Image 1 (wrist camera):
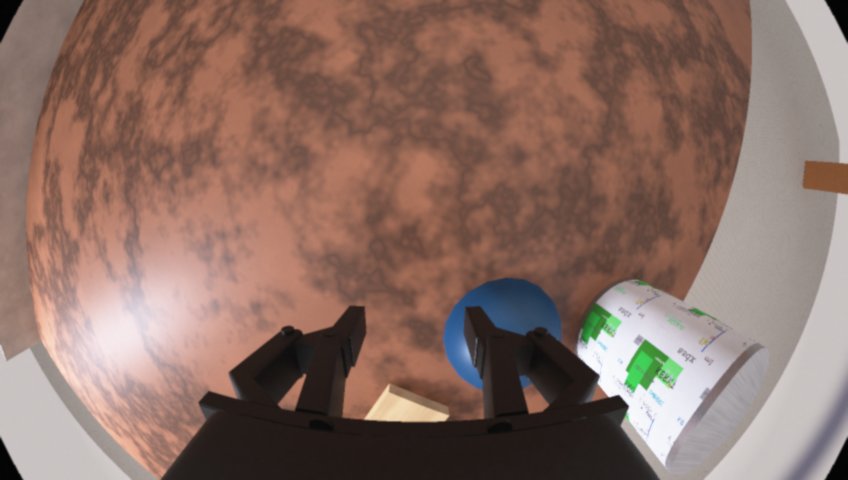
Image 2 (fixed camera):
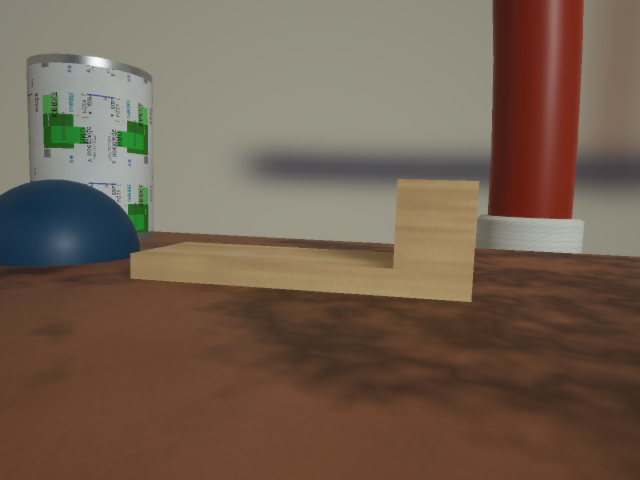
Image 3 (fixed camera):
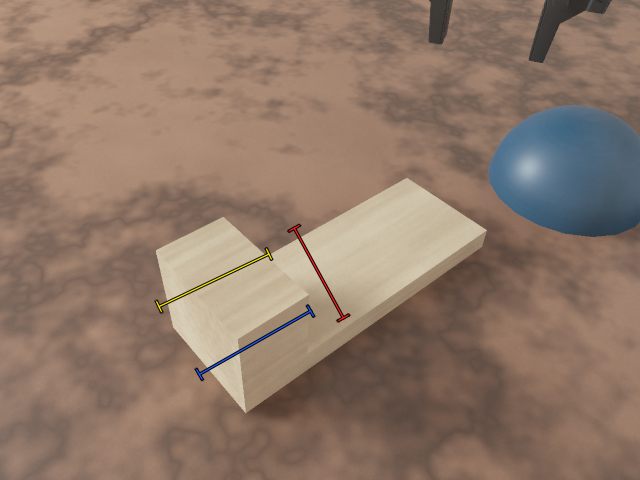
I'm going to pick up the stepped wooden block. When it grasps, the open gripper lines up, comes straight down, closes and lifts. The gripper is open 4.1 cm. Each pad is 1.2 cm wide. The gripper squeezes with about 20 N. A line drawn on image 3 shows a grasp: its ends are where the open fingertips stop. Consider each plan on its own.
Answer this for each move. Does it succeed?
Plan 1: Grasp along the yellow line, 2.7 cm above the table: Yes
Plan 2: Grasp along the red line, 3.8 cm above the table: No
